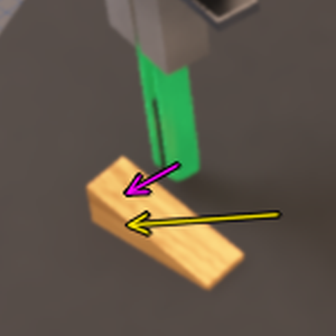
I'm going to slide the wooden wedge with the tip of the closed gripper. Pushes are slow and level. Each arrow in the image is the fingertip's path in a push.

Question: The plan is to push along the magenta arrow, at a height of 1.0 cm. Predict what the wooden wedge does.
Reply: It slides, and turns counterclockwise by about 20° (seen from above).
